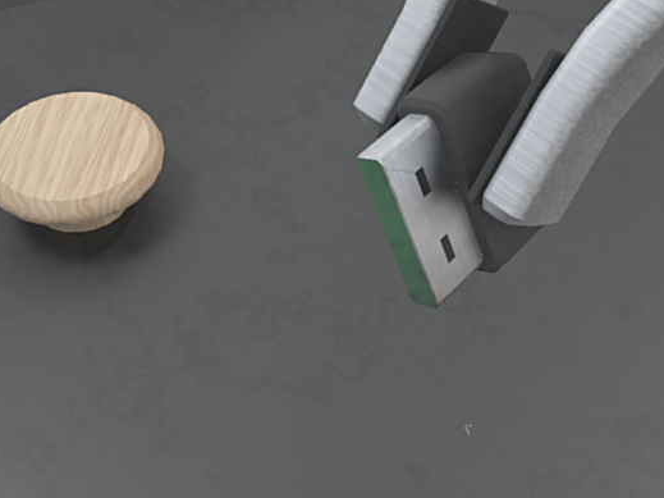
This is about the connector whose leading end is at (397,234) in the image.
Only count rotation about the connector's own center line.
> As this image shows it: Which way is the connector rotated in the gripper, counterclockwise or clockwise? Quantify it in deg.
Counterclockwise, 27°
